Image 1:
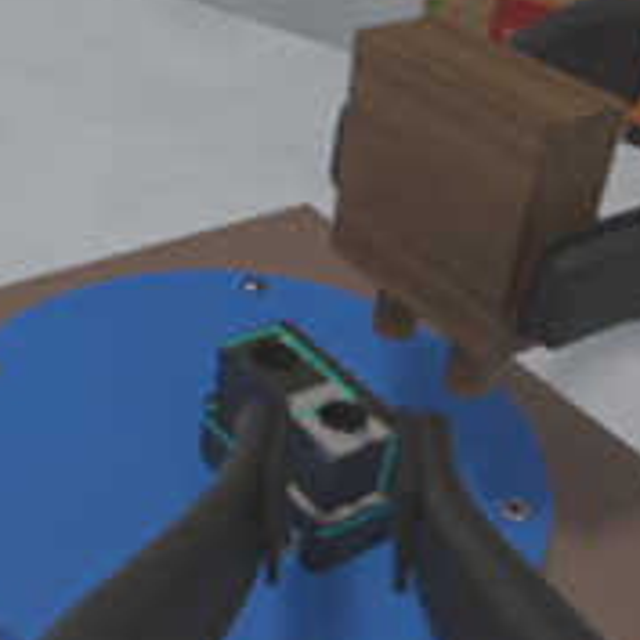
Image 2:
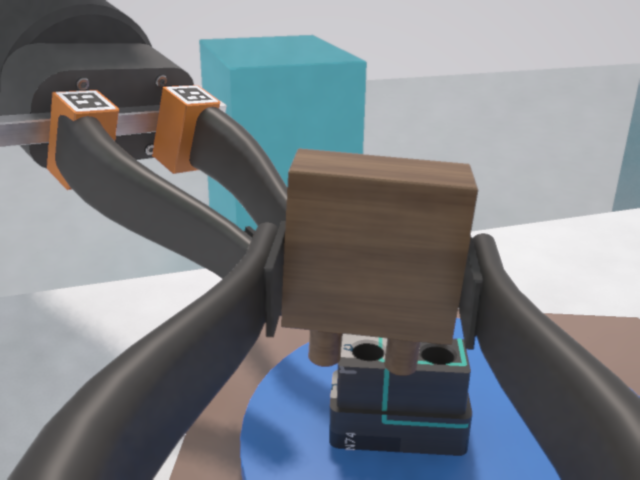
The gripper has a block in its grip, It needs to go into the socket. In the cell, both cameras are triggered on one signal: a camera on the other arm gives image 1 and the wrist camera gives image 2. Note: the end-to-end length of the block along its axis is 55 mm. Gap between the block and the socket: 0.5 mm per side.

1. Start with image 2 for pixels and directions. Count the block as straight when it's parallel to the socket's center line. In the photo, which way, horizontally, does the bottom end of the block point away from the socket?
Left
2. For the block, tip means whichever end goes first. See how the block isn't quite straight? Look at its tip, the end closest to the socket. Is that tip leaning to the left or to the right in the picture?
Left
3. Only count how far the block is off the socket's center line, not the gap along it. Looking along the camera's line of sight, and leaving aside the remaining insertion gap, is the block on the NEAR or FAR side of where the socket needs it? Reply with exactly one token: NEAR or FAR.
NEAR
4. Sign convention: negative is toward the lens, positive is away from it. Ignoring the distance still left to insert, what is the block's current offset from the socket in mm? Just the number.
-17.8
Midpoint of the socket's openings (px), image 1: (309, 382)
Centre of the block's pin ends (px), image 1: (428, 357)
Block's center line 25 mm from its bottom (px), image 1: (451, 237)
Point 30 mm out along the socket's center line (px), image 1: (332, 243)
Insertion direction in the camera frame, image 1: [-0.10, 0.76, 0.65]
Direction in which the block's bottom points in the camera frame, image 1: [-0.06, 0.78, 0.62]
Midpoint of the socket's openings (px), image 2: (403, 351)
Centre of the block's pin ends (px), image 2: (362, 362)
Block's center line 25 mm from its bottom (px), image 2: (370, 280)
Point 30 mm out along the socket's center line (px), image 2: (409, 260)
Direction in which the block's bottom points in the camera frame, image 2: [-0.06, 0.90, 0.42]
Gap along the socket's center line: 7.6 mm
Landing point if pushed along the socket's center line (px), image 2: (361, 386)
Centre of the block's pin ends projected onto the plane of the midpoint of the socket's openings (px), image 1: (420, 390)
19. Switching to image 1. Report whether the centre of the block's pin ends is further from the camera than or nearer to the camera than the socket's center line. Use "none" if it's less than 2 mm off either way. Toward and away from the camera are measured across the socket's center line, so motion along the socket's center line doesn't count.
Further
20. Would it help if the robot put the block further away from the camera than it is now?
No
